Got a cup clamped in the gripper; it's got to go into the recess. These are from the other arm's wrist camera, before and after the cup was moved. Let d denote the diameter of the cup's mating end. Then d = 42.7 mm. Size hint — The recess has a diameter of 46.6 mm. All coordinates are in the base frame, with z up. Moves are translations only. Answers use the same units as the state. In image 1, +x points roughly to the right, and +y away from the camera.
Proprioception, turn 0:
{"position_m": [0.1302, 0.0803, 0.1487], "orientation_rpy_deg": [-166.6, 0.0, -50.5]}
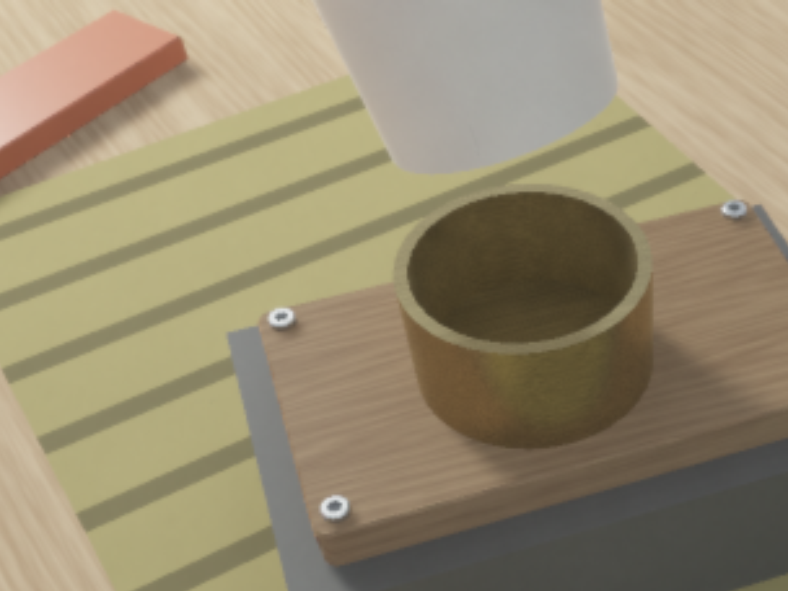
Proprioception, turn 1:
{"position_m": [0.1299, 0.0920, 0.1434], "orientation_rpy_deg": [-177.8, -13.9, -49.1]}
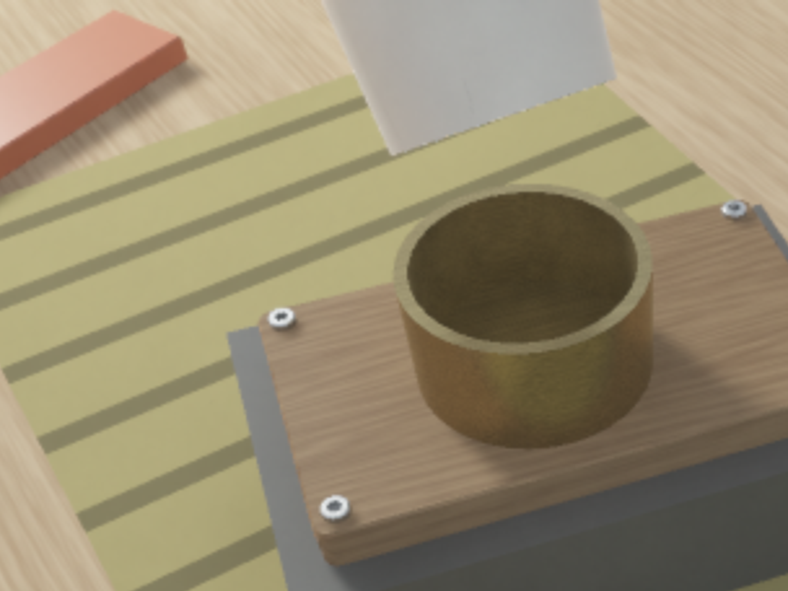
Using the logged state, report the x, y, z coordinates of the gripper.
[0.1299, 0.0920, 0.1434]
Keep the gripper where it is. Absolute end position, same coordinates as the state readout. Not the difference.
[0.1299, 0.0920, 0.1434]
